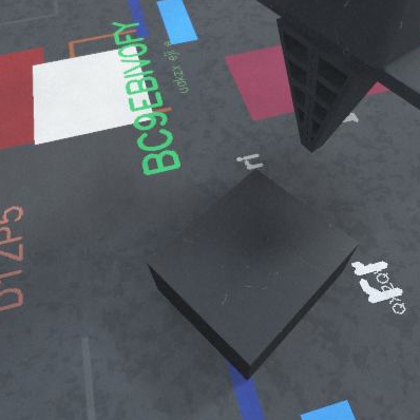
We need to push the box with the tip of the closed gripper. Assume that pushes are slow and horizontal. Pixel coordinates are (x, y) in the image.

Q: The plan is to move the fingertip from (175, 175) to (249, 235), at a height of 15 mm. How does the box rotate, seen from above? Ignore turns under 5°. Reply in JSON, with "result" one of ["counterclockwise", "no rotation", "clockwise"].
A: {"result": "clockwise"}
